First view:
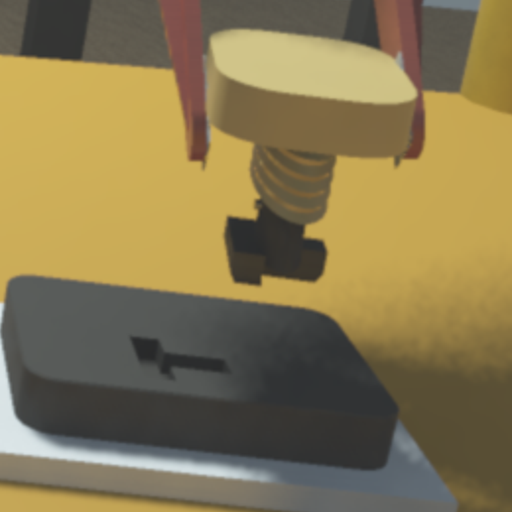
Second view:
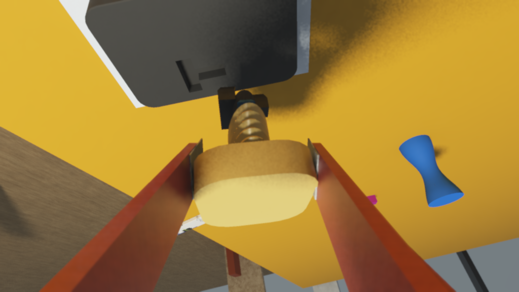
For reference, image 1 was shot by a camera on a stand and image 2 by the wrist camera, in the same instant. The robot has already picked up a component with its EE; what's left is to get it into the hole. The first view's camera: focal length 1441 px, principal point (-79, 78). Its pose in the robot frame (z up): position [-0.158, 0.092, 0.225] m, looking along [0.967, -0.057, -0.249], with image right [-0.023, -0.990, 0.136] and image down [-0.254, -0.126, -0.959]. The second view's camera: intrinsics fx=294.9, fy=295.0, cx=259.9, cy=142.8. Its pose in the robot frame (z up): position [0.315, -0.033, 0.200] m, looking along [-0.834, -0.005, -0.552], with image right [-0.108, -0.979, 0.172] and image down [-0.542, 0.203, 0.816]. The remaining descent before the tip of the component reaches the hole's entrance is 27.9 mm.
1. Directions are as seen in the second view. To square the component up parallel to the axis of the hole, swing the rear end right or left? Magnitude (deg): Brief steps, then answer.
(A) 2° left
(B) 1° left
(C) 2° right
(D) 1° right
Tip at (242, 99)
50 mm back along its center line: (253, 187)
If it were straight, that would be at (258, 184)
The difference has a component of 4.8 px left
At about 2.27 px/mm, that's 4.8 / 2.27 = 2.1 mm
Its rear end leans asin(2.1 / 50) = 2° that way, so its tip points right
Final answer: C

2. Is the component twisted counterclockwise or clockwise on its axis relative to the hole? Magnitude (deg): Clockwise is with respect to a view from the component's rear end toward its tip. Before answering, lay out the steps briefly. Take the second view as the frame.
Across its tip, its midline runs from (221, 101) to (262, 98)
Matched to the hole, that would run from (222, 103) to (262, 96)
So it's rolled about 9° clockwise
Final answer: 9° clockwise

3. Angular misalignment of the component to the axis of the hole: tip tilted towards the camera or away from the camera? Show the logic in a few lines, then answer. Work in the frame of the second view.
If it were straight, the component would be seen about 48° from end-on
It's seen about 50° from end-on
Its rear end leans 50 - 48 = 2° away from the camera, so its tip points towards the camera
Final answer: towards

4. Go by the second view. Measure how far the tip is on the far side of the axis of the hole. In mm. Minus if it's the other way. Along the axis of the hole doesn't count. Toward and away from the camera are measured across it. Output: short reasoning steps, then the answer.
The second view: tip at (242, 99), hole at (203, 73)
The first view: tip at (272, 271), hole at (182, 361)
Let g be the gap along the axis, d the offset away from the second view's camera, and s the offset to the right in the second view
s ≈ 19.2 mm
In the second view it looks 14.7 mm out along the axis: 0.67 g + 0.74 d - 0.06 s = 14.7
In the first view it looks 28.4 mm out along the axis: 0.92 g - 0.39 d + 0.07 s = 28.4
Solving: g = 27.8 mm, d = -3.8 mm
Final answer: -3.8

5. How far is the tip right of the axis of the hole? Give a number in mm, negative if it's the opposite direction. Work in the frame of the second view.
19.2
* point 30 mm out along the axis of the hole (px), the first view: (203, 258)
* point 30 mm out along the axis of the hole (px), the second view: (207, 112)
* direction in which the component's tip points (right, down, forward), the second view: [-0.13, -0.85, 0.51]
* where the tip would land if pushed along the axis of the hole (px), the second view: (235, 64)
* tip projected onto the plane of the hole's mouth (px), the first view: (251, 366)

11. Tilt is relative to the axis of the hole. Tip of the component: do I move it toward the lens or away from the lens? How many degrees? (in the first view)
Toward the lens, 3°
